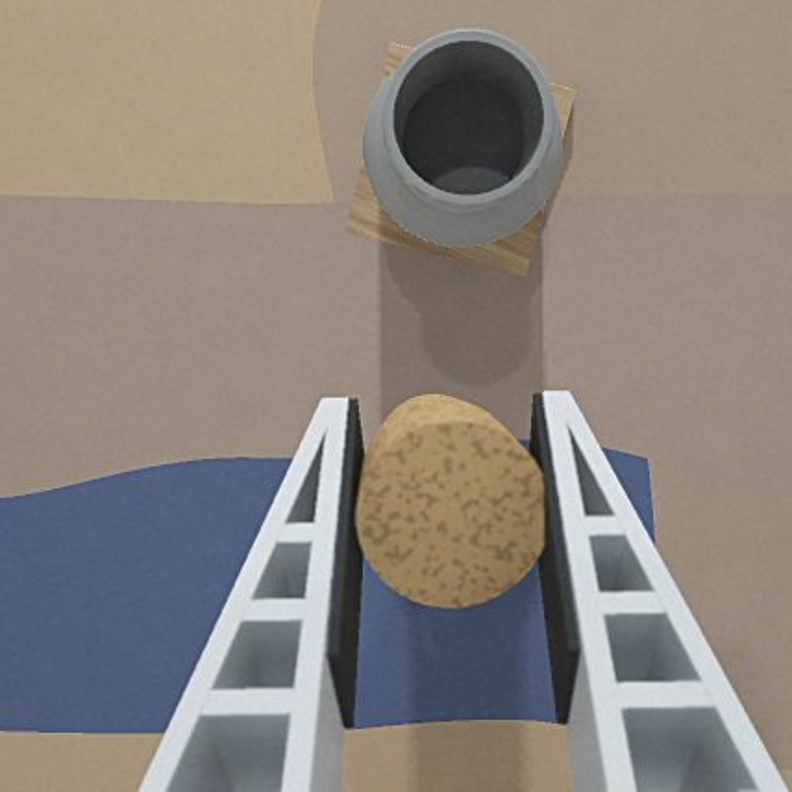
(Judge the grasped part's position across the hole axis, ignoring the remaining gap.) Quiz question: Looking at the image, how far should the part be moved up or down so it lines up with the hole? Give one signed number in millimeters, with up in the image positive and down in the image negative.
+43.4 mm

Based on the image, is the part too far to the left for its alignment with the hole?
Yes

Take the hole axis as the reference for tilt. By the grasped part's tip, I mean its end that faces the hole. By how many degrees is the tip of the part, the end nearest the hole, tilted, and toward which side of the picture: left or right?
6° to the left

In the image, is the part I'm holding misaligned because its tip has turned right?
No
